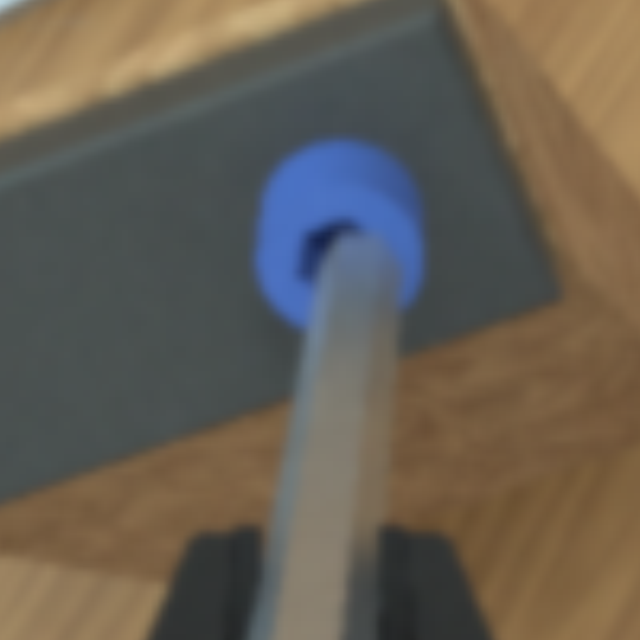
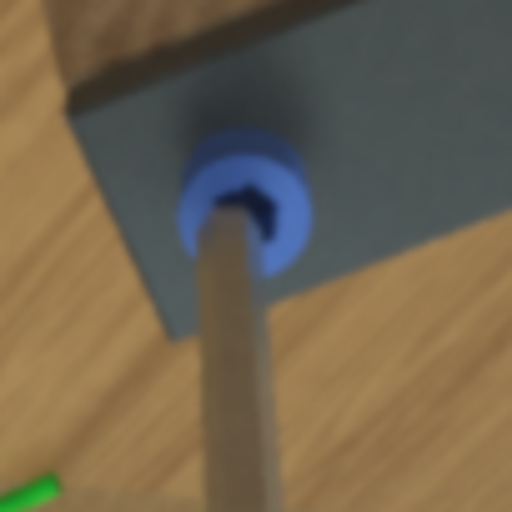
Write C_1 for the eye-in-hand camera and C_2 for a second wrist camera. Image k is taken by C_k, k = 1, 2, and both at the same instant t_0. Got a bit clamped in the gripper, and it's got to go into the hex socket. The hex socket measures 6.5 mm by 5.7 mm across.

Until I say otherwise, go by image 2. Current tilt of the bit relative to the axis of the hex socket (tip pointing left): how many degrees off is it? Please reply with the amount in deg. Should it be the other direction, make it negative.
1

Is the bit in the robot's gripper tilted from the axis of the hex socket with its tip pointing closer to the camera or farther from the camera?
Closer

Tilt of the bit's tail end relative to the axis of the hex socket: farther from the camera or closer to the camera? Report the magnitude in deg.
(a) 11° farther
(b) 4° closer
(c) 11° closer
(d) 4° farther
a

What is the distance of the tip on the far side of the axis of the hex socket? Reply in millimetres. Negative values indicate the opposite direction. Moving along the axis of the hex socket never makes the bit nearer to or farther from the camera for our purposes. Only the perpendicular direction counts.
0

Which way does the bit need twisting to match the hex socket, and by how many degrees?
Counterclockwise, 23°

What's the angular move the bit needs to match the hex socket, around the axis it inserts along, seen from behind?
23 degrees counterclockwise
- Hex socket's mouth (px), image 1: [340, 260]
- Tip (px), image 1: [361, 267]
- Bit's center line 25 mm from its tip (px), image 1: [349, 361]
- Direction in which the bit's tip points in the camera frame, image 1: [0.05, -0.17, 0.98]
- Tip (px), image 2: [228, 230]
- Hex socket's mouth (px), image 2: [245, 218]
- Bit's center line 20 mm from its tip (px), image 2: [235, 360]
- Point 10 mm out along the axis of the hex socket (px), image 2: [246, 259]
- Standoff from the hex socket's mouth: 2 mm
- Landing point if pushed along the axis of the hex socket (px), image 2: [227, 222]
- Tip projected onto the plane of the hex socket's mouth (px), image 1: [361, 255]
